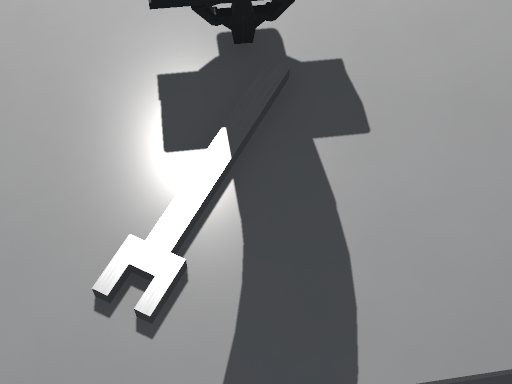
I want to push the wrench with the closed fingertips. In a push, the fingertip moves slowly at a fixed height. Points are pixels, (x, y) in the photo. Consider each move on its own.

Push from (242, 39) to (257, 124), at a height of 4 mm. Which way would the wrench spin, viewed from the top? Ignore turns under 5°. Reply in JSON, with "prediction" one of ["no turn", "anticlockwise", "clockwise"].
{"prediction": "clockwise"}

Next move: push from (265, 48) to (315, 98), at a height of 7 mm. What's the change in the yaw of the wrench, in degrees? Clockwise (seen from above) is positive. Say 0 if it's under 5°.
16

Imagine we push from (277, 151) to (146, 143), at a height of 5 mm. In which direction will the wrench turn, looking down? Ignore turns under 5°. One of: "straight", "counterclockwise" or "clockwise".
counterclockwise

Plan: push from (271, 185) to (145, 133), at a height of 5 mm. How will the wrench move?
It slides, and turns counterclockwise by about 40° (seen from above).

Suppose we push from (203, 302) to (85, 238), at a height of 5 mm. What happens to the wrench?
It slides, and turns clockwise by about 30° (seen from above).
